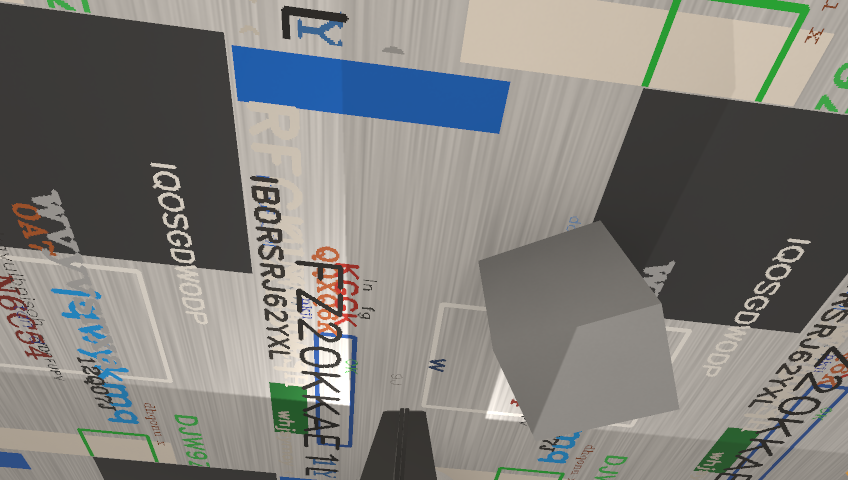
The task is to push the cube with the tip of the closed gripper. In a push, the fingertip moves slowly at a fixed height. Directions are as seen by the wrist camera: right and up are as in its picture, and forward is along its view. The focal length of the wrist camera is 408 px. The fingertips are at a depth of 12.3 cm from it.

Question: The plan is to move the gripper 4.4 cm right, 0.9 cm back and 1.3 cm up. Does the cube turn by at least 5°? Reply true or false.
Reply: true

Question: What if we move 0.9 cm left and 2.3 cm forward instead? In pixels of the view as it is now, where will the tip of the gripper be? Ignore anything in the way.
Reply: (382, 392)

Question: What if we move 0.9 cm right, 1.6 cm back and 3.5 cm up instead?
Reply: (436, 314)
